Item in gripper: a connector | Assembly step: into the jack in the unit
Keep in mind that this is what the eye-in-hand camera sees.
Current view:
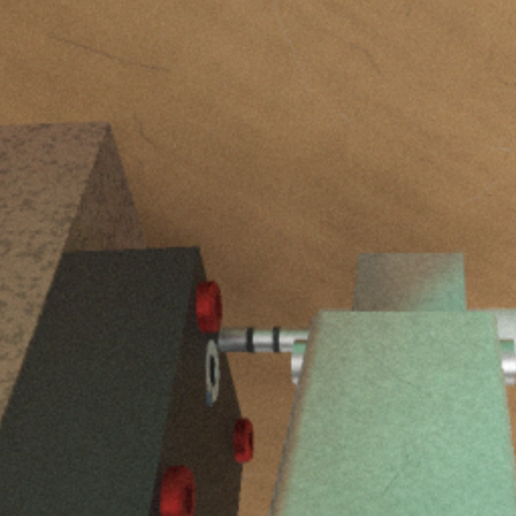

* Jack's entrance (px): (212, 370)
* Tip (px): (217, 339)
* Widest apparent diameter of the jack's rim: 32 px
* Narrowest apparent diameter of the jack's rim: 7 px
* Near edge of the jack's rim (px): (209, 371)
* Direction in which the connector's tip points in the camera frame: [-1.00, 0.00, 0.00]
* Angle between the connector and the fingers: 90°
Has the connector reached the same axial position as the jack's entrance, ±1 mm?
Yes
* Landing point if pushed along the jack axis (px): (215, 339)
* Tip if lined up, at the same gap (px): (214, 370)
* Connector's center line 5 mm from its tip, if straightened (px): (254, 337)
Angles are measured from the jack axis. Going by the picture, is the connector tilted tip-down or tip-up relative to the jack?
tip-up
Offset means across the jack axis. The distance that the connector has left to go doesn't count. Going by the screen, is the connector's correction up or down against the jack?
The correction is down on the screen.
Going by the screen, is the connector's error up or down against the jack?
The error is up on the screen.
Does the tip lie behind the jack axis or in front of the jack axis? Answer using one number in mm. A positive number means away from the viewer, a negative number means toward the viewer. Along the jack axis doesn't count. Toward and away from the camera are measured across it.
3
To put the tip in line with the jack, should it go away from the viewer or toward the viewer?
Toward
